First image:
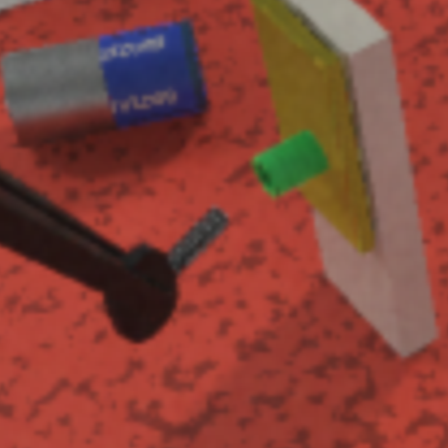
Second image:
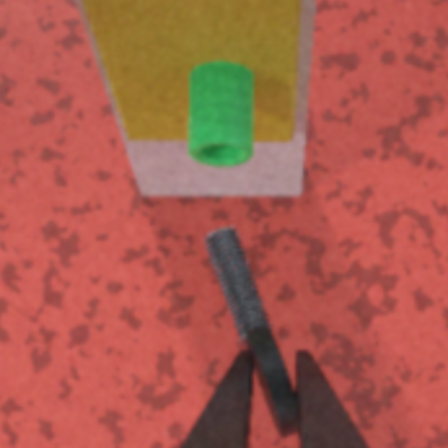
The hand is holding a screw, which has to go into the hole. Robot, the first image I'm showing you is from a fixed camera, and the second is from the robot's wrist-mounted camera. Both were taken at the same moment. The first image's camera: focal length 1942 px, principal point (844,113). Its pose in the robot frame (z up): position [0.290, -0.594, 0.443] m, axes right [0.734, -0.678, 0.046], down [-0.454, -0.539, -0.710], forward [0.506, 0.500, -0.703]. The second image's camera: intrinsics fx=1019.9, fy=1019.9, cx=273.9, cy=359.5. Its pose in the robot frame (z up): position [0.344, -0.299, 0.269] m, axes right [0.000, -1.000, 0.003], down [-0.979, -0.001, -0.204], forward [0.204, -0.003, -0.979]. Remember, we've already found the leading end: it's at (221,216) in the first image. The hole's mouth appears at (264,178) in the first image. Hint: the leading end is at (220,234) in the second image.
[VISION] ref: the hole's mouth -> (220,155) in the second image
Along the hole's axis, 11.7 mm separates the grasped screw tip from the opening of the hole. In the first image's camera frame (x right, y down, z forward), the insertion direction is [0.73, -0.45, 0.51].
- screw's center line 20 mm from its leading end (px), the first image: (160,276)
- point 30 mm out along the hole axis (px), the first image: (143,243)
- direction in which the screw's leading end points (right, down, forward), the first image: [0.46, -0.62, 0.63]
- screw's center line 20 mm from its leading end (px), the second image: (261,348)
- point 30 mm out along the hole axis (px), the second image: (218,338)
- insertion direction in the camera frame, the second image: [0.00, -0.98, 0.20]
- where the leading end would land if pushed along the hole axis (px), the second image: (220,166)
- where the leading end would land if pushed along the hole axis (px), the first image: (266,191)
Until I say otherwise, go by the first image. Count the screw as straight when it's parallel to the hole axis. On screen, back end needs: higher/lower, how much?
Higher, 15.2°
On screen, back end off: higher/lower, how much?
Lower, 15.2°
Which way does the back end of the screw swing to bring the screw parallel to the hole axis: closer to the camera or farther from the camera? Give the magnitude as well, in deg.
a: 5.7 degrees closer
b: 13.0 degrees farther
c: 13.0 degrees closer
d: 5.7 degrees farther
b
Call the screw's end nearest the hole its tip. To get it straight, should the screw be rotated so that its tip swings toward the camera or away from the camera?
Toward the camera
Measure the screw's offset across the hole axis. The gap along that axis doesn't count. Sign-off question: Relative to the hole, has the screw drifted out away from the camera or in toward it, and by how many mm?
Out away from the camera, 3.5 mm
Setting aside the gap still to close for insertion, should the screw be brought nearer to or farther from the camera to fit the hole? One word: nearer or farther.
nearer
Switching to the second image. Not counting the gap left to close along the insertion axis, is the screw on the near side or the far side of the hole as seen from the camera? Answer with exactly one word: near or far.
far
